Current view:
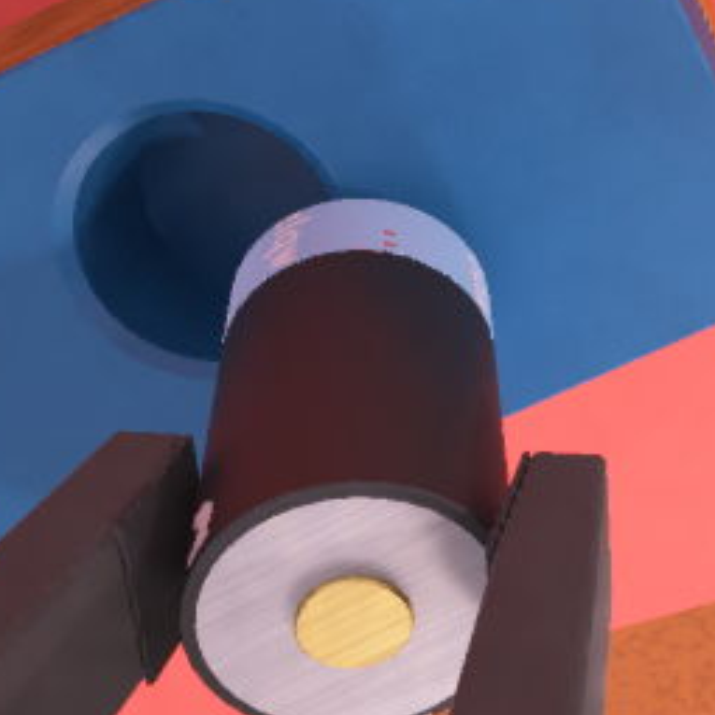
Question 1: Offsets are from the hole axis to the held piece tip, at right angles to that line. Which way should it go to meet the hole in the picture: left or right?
Left
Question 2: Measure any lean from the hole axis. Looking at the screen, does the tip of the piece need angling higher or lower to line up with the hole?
Lower
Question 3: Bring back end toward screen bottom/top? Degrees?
Toward screen top, 11°
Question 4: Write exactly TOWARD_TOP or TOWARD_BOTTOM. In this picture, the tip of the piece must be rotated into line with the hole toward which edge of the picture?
TOWARD_BOTTOM
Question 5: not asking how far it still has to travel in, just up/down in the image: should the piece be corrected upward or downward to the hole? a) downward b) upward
b
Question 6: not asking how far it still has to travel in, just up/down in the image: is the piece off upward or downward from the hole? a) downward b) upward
a
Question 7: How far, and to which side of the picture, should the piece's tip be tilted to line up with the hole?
10° to the right
